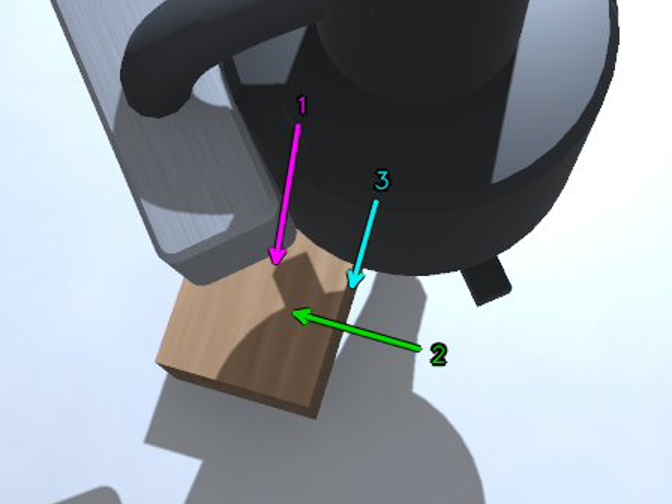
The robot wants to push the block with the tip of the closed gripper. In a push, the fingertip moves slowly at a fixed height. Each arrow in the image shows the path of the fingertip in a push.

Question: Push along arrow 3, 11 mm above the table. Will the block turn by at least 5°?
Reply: Yes
